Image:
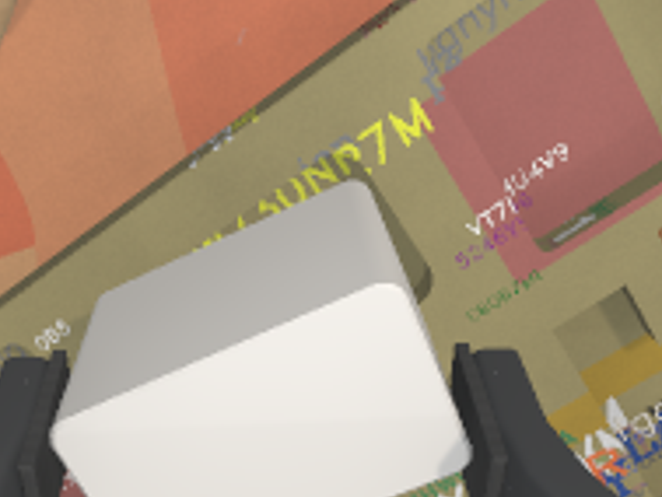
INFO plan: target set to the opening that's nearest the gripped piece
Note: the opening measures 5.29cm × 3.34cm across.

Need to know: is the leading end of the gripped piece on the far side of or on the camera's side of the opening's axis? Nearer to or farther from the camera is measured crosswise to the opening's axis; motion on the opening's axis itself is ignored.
camera's side
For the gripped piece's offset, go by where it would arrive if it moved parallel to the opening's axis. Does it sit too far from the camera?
No.
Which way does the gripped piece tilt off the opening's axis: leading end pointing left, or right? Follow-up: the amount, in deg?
1° right
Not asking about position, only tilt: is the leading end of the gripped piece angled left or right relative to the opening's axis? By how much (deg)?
1° right
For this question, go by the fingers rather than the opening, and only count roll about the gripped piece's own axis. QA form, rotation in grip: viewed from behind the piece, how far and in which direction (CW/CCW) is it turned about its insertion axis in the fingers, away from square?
24° CCW
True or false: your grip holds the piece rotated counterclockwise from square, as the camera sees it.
True
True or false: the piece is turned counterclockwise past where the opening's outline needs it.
False
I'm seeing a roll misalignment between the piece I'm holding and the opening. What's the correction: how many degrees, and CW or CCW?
10° CCW
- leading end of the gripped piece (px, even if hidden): [260, 313]
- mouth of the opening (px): [276, 299]
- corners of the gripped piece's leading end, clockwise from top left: [94, 300], [360, 177], [423, 326], [172, 431]
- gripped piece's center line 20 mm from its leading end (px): [260, 367]
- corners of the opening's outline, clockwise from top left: [109, 309], [346, 140], [443, 288], [215, 435]
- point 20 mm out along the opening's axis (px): [281, 343]
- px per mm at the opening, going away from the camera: 5.0
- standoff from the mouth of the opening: 20.8 mm
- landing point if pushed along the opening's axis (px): [256, 270]
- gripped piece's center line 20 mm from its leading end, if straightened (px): [263, 365]
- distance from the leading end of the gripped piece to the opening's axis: 6.7 mm
